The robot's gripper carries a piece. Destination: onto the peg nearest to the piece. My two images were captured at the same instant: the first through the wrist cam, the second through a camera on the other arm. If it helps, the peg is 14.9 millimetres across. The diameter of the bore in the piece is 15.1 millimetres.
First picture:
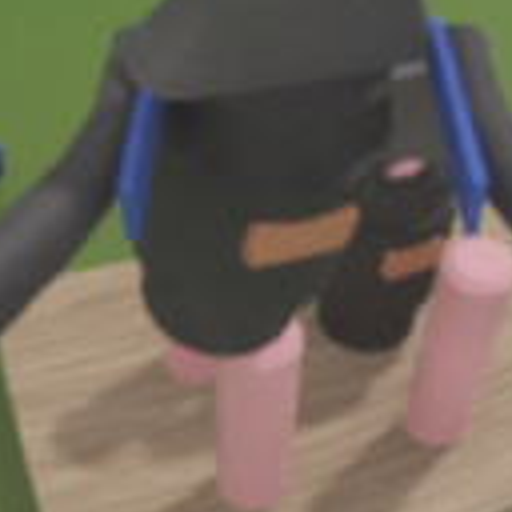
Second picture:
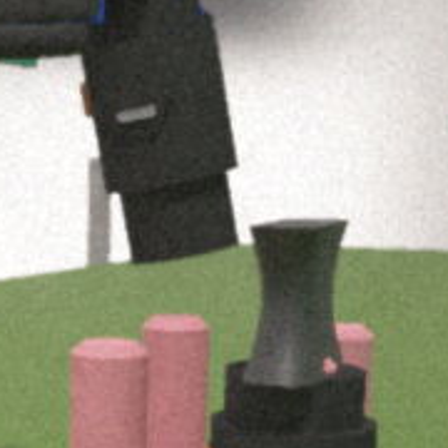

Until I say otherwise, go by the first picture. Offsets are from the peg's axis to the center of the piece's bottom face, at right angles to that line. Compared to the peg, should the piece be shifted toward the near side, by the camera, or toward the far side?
Toward the far side, 3 mm.
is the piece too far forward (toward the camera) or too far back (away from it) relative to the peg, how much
too far forward, 3 mm
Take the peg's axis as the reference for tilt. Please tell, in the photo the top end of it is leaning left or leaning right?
right
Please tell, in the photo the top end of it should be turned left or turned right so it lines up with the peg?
left
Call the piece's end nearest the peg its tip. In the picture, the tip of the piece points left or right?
left
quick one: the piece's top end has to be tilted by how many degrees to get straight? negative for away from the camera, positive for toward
-9°
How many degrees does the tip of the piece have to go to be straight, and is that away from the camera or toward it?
9°, toward the camera
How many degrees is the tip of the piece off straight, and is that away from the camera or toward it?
9°, away from the camera
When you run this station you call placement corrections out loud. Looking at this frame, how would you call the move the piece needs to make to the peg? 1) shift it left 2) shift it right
2
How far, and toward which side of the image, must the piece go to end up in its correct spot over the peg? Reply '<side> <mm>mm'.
right 7mm
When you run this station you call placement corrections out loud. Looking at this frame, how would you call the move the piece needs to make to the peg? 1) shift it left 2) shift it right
2
